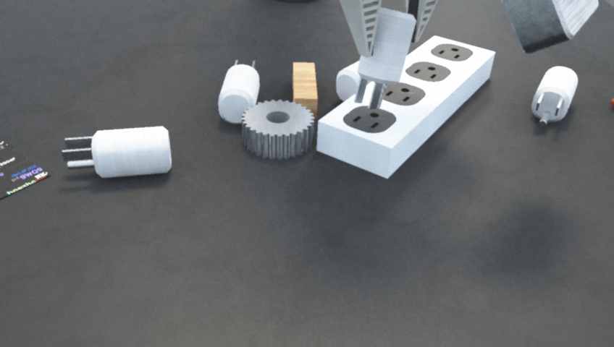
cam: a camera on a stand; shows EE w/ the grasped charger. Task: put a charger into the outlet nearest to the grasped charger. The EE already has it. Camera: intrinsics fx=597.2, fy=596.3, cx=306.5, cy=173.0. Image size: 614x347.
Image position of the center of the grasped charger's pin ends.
x=370, y=106

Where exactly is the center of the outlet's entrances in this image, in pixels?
x=369, y=118

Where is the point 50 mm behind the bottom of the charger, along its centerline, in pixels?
x=391, y=25

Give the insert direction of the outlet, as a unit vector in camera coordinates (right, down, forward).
[-0.03, 0.81, 0.58]

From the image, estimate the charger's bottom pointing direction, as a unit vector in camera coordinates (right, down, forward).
[-0.22, 0.93, 0.29]

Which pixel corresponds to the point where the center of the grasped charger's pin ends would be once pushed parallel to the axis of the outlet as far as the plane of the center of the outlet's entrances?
x=369, y=119

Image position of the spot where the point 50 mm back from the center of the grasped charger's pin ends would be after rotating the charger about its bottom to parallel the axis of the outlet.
x=378, y=29

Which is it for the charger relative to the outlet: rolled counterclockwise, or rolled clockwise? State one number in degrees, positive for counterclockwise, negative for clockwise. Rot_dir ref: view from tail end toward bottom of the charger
-19

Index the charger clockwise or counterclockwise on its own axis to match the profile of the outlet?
Counterclockwise

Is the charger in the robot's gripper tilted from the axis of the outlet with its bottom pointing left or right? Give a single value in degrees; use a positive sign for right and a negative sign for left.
-8

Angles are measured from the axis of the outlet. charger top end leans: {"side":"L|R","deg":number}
{"side":"R","deg":8}

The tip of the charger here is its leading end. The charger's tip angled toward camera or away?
toward

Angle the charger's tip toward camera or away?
away
